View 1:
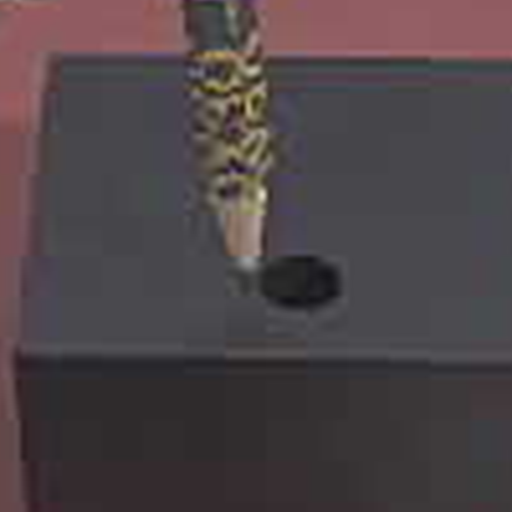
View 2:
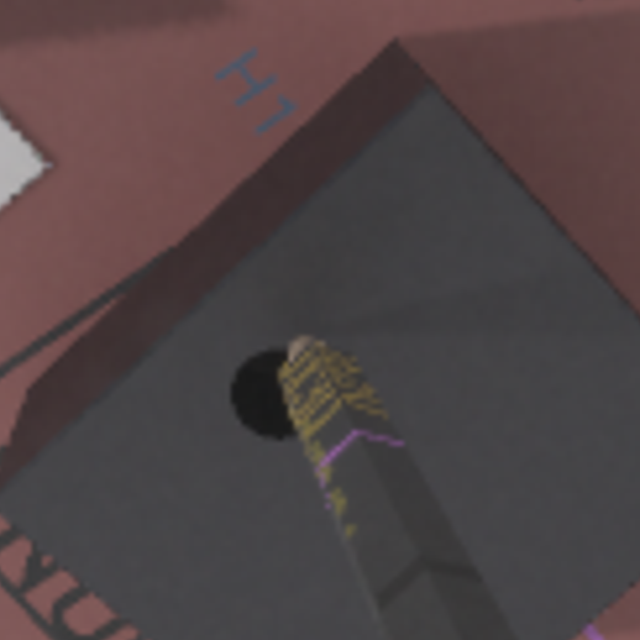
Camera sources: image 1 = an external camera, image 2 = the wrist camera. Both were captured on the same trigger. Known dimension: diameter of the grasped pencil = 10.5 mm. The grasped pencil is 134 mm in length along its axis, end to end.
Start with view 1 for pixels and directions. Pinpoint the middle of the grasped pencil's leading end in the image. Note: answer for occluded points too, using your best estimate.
(248, 290)

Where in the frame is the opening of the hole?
(300, 282)

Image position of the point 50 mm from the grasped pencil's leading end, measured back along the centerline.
(219, 12)

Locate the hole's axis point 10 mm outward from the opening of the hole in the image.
(300, 233)

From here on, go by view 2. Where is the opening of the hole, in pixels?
(278, 394)

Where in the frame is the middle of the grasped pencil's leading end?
(298, 338)

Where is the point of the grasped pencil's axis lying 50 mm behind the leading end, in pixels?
(358, 460)

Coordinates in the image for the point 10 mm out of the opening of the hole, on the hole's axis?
(280, 417)

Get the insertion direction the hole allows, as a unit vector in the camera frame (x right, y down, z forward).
[-0.19, -0.39, 0.90]

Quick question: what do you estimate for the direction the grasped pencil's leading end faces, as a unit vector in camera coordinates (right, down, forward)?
[-0.28, -0.38, 0.88]

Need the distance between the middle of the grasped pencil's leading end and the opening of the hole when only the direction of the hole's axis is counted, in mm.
2 mm

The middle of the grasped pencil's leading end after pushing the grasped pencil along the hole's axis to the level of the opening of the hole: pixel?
(298, 334)

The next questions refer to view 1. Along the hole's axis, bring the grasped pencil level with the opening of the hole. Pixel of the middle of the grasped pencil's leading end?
(248, 300)

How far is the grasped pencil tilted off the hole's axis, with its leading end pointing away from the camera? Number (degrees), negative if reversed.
-3

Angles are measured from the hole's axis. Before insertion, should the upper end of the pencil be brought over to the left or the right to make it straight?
right

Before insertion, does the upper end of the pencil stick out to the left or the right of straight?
left

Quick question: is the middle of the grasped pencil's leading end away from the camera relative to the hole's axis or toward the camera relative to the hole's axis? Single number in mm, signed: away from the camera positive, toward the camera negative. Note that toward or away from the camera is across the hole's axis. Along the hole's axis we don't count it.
-4

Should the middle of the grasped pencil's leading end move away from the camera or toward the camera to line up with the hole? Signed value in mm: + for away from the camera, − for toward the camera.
4

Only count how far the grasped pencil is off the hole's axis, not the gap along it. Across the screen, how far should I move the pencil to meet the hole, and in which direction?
8 mm to the right

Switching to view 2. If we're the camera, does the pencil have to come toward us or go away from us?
away from us

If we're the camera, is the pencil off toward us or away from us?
toward us
